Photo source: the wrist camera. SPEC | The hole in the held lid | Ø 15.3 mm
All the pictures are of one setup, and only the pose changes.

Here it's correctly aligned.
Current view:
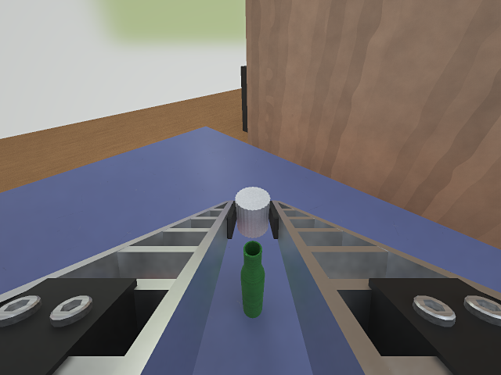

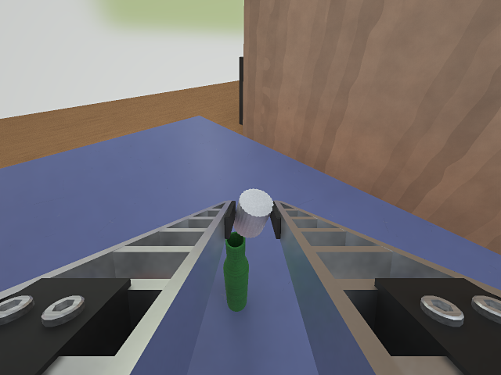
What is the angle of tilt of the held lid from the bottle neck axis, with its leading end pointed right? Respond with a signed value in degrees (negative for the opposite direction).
-10
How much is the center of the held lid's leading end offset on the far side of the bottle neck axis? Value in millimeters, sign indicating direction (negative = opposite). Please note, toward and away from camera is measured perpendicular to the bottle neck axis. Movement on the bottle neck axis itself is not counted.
2.9
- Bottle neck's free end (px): (235, 239)
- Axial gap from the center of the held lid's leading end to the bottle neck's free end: 13.9 mm

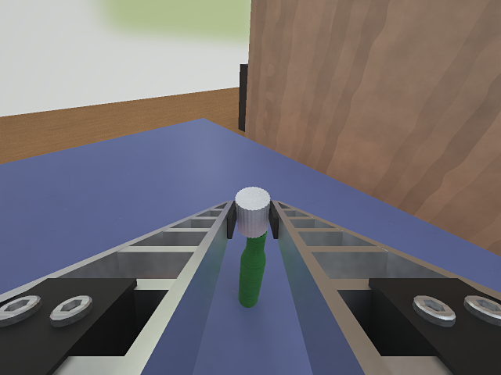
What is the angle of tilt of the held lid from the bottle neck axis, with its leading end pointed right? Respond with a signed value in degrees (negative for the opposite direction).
4
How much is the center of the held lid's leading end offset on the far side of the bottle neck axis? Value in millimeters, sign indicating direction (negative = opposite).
-4.8
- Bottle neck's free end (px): (257, 230)
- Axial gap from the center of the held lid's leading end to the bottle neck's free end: 10.8 mm

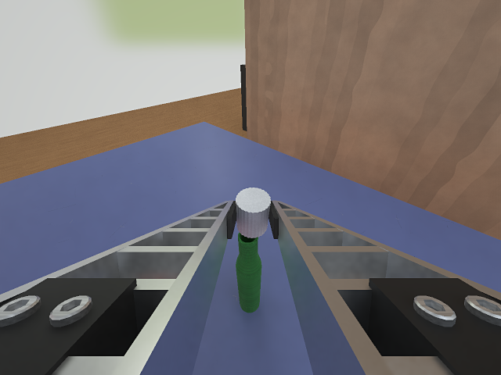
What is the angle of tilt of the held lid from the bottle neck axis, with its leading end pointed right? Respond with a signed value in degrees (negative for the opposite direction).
-2
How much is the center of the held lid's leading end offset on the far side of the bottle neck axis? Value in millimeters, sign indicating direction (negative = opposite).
0.8
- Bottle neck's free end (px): (248, 235)
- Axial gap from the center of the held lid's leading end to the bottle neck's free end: 10.4 mm

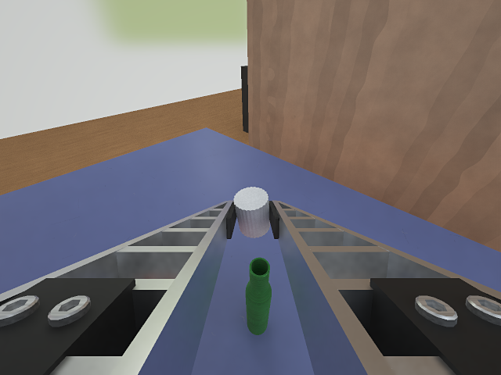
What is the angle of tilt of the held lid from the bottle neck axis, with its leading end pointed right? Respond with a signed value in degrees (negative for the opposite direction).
6
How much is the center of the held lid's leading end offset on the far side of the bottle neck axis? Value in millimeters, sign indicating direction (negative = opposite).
14.7
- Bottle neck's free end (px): (259, 266)
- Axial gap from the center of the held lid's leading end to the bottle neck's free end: 25.7 mm
